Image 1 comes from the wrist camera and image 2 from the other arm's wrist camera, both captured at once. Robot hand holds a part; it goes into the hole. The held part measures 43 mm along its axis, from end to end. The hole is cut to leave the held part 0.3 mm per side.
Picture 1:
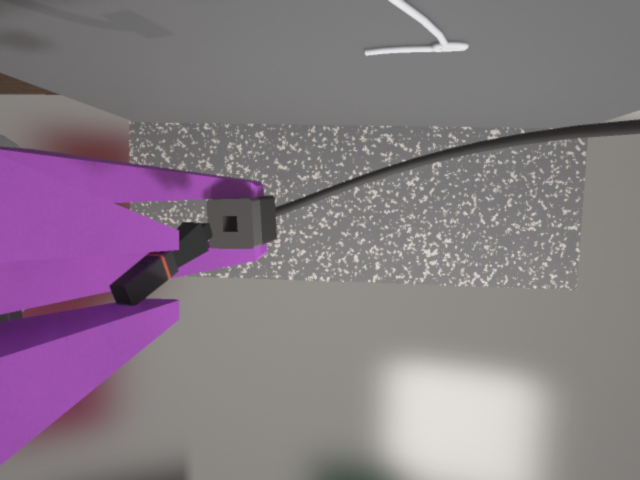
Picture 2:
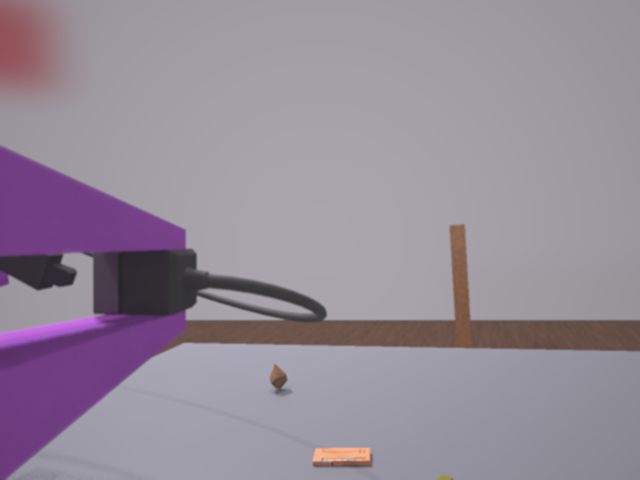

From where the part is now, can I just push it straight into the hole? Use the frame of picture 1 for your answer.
Not yet. Swing the part's tail end 18.1 degrees toward the top of the picture and 9.7 degrees toward the viewer, pivoting on its tip. Move the part 4.4 mm toward the viewer. Then guide it straight in.

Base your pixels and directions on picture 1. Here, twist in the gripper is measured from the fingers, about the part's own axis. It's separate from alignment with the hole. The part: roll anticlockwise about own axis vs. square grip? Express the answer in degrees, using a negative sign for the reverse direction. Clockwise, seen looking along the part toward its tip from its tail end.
-2.1
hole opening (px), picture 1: (230, 224)
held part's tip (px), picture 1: (206, 228)
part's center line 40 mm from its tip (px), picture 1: (128, 290)
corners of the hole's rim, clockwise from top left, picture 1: (222, 216), (236, 215), (237, 232), (223, 232)
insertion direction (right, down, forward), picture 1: [0.29, -0.14, 0.95]
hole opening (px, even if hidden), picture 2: (110, 279)
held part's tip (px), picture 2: (71, 279)
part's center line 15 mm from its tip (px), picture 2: (23, 262)
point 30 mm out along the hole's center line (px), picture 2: (18, 278)
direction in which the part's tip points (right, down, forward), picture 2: [0.94, 0.34, 0.01]
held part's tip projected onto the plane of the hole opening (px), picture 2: (102, 279)
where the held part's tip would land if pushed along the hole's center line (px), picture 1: (219, 225)
